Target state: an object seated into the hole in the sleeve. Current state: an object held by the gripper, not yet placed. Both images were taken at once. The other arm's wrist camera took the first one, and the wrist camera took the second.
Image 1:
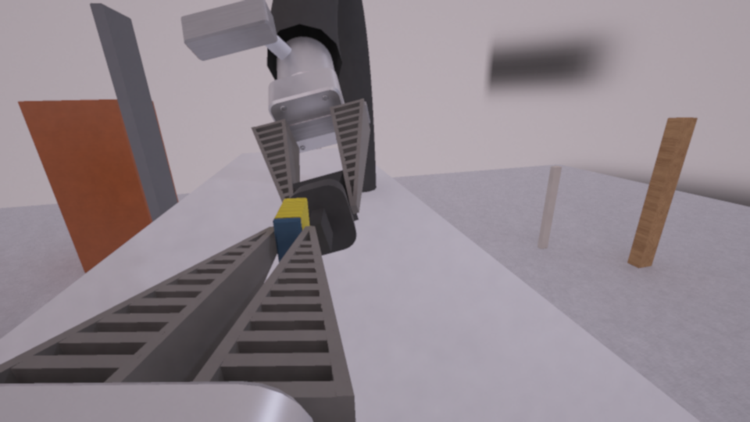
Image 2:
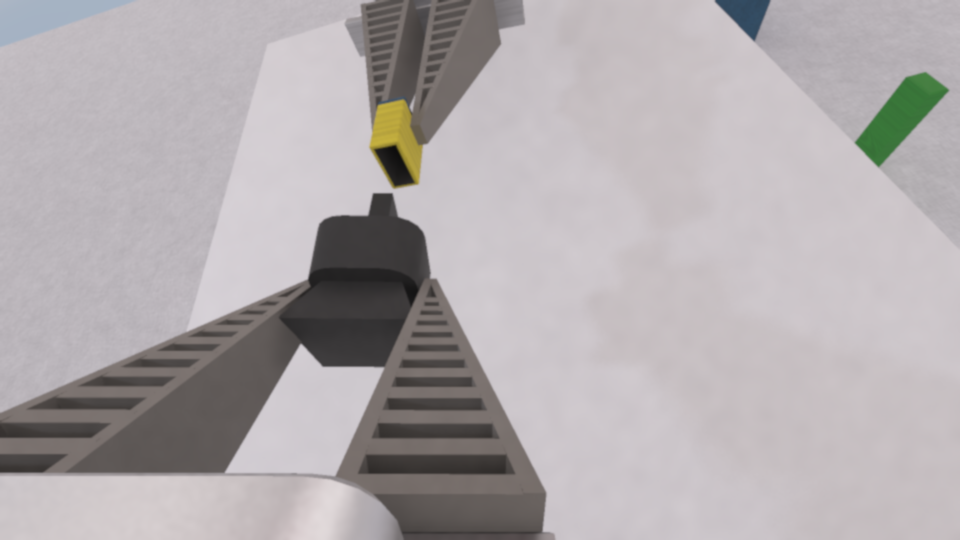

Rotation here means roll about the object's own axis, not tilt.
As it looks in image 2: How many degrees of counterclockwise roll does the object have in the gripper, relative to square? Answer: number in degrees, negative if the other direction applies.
-1
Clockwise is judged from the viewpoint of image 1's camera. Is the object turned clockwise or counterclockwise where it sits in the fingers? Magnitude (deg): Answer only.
counterclockwise, 1 degree
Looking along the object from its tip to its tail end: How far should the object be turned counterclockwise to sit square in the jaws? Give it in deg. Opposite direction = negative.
-1
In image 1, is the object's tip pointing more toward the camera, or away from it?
toward
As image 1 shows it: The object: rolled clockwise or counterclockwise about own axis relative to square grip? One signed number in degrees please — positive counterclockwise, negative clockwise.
1
